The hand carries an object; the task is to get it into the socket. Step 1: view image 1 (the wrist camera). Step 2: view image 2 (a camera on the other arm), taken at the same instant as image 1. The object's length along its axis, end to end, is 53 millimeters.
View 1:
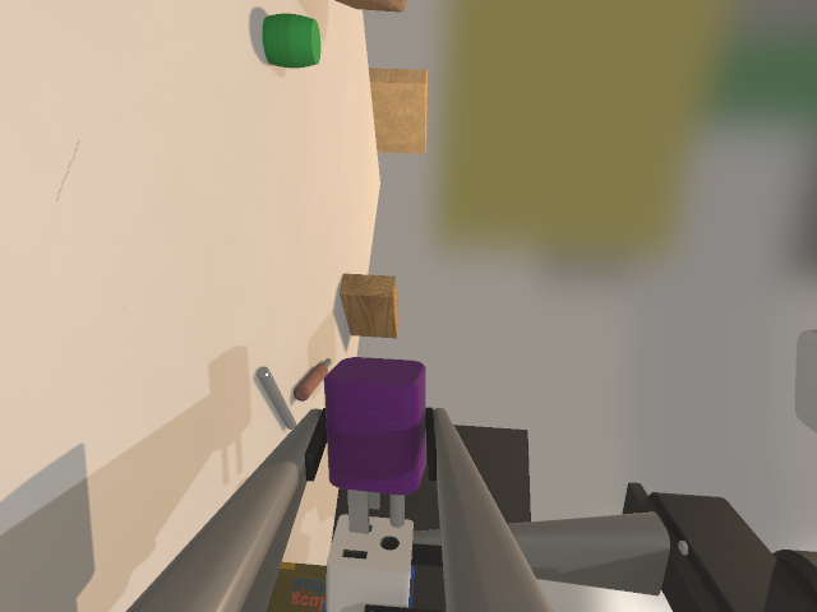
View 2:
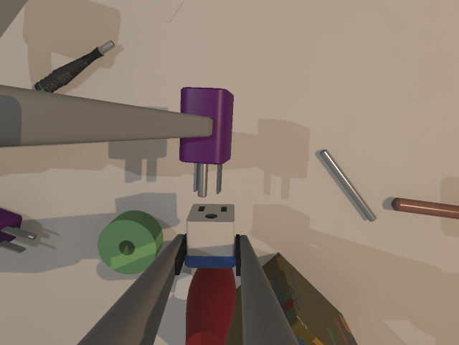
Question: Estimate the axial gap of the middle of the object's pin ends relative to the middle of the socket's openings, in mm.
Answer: 11
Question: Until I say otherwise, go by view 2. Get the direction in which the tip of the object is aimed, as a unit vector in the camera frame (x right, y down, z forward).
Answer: [-0.05, 0.99, 0.16]
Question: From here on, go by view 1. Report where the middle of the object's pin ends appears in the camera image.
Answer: (380, 521)
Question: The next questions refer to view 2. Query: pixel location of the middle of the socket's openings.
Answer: (212, 212)
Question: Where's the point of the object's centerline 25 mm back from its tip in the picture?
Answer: (206, 146)
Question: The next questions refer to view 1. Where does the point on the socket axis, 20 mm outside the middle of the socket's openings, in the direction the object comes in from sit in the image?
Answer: (374, 491)
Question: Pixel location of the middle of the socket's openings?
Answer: (372, 541)
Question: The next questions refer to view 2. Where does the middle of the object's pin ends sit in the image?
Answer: (205, 193)
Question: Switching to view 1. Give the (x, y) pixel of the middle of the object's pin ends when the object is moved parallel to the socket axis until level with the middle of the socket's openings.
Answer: (379, 549)
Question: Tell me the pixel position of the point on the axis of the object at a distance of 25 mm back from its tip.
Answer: (378, 452)
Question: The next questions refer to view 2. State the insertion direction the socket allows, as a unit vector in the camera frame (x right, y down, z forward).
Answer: [-0.01, 0.97, 0.22]
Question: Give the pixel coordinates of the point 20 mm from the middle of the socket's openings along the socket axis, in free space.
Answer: (211, 176)
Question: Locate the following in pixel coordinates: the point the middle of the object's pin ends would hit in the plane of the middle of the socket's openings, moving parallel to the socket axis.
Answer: (205, 213)
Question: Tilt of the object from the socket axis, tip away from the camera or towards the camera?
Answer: Towards
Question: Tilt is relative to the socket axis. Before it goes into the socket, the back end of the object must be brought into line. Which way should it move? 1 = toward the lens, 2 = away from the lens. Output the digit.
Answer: 1
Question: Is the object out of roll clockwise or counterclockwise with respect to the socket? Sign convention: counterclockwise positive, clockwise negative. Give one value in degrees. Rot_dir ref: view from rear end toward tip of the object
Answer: -9
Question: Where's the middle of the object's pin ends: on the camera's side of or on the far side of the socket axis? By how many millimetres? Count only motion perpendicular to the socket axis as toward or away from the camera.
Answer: 2 mm to the camera's side
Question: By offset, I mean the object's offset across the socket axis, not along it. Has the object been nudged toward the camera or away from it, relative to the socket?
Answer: Toward it
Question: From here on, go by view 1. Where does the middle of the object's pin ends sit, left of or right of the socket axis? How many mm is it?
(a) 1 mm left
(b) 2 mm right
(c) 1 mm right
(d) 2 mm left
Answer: b
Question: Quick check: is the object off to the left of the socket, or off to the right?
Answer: It's off to the right.
